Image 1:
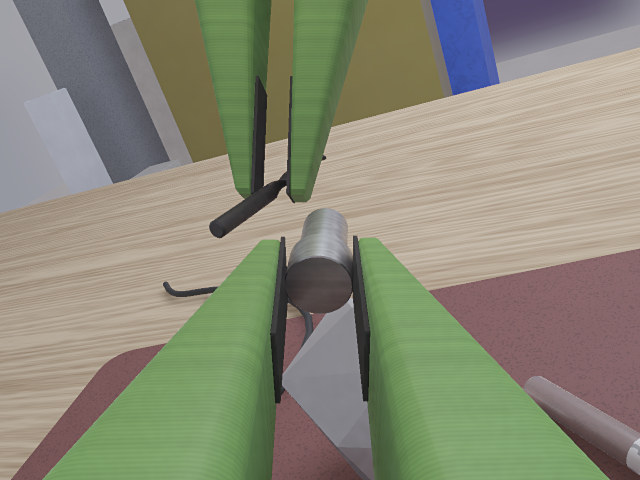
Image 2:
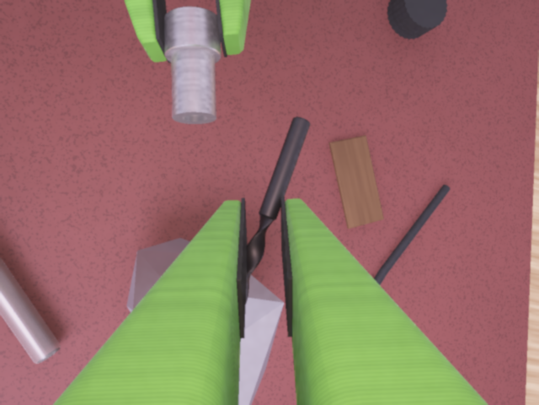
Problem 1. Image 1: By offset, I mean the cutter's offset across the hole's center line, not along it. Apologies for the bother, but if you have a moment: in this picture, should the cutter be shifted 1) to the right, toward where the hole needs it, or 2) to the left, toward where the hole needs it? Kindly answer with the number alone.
1
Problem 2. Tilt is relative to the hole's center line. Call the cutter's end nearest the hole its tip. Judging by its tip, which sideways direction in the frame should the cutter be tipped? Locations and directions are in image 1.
Right
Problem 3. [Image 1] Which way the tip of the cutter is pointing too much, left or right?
It points too much to the left.
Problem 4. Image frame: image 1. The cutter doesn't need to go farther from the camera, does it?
No, it doesn't.
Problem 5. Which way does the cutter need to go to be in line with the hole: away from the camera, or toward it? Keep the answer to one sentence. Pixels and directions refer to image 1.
It needs to go toward the camera.
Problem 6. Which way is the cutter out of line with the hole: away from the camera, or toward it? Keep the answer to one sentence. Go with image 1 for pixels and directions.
It is out of line away from the camera.
